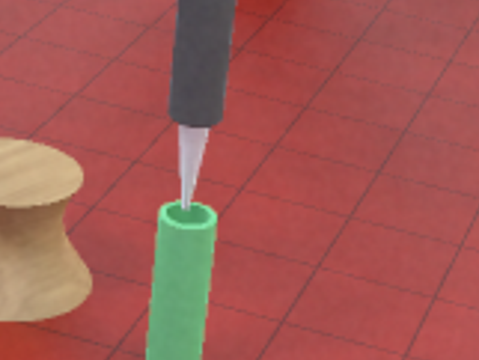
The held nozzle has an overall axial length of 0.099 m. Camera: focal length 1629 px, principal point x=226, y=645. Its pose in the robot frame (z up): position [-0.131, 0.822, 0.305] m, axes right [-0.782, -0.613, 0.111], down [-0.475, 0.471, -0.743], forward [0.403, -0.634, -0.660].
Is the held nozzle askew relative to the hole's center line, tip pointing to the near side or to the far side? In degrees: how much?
0 degrees
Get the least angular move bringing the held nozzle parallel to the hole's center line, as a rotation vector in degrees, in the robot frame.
[0, 0, 0]
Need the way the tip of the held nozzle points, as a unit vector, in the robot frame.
[0.00, 0.00, -1.00]
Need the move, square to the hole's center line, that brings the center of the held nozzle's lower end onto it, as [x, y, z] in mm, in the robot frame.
[-3.0, 2.2, 0.0]
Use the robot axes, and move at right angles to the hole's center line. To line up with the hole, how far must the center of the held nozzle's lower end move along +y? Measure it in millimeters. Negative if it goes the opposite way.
+2.2
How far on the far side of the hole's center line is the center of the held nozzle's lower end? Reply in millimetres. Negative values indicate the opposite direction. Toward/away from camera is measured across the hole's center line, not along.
+3.5
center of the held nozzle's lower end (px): x=185, y=208
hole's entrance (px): x=188, y=214
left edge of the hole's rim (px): x=165, y=211
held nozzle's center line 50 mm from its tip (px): x=200, y=59
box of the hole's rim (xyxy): [165, 203, 210, 225]
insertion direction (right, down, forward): [-0.11, 0.74, 0.66]
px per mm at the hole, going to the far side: 1.4
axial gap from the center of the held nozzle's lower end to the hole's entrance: 0.2 mm
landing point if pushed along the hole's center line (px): x=185, y=208
